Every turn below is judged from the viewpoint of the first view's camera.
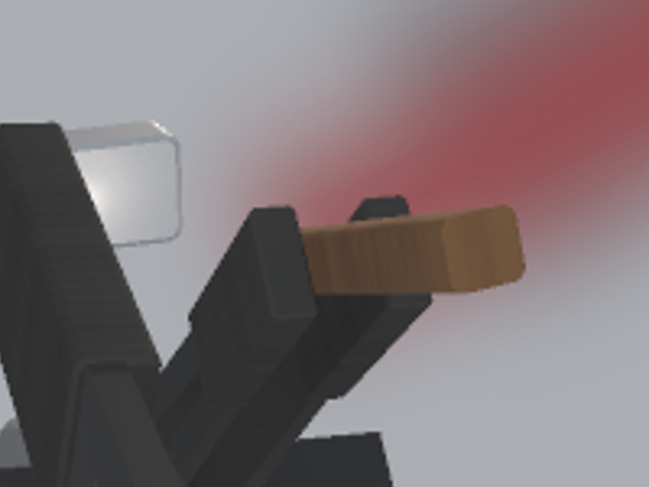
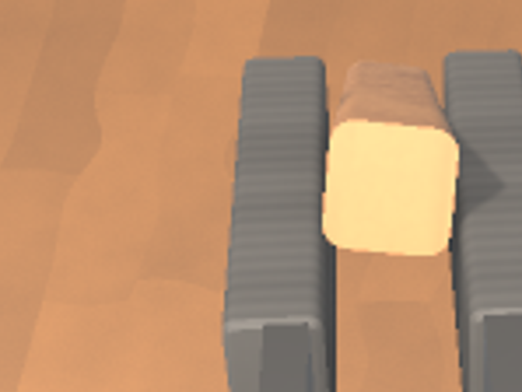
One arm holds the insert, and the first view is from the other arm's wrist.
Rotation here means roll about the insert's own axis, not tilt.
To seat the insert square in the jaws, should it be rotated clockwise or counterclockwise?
Clockwise

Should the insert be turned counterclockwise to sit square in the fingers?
No

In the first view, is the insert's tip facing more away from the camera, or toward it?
Toward
